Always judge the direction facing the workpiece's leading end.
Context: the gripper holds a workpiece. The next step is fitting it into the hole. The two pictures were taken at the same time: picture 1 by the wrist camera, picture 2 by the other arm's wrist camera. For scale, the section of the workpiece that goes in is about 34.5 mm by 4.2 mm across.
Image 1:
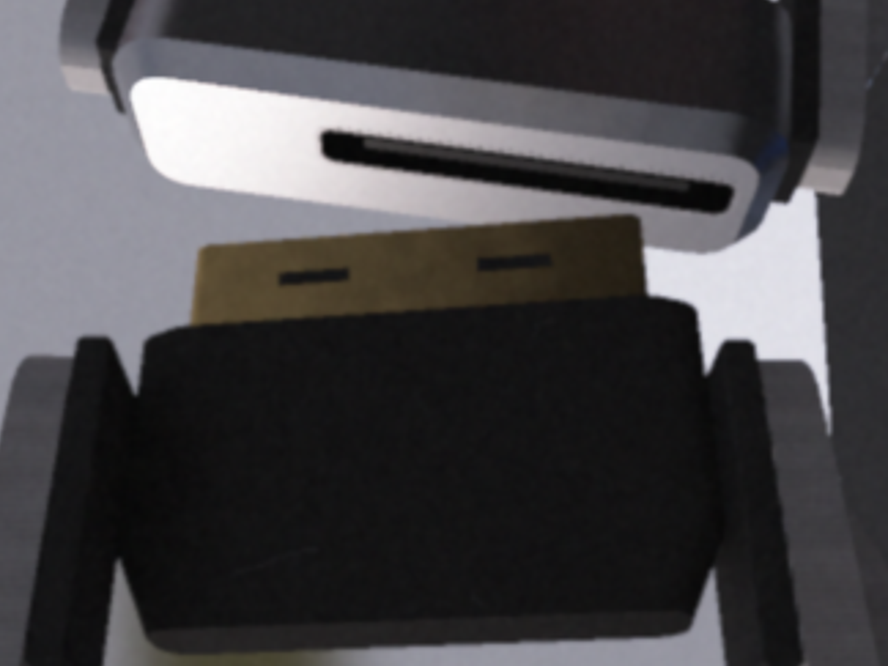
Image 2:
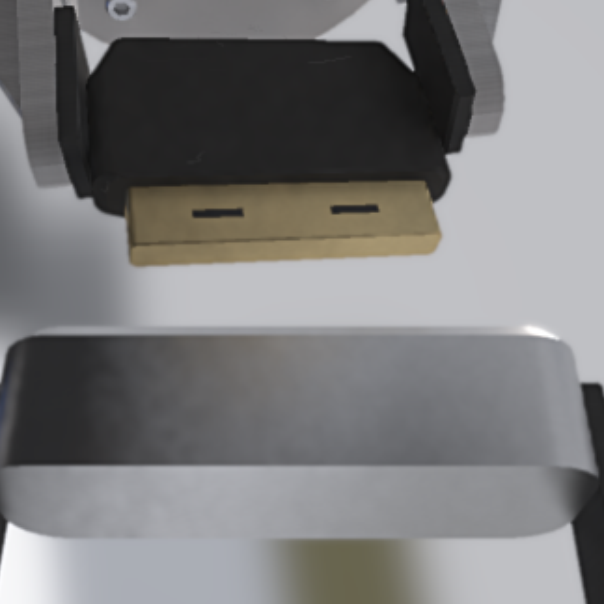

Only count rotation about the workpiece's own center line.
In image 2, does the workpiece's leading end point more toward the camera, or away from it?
toward
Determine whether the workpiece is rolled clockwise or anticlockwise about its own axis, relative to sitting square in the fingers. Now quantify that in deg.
clockwise, 8°
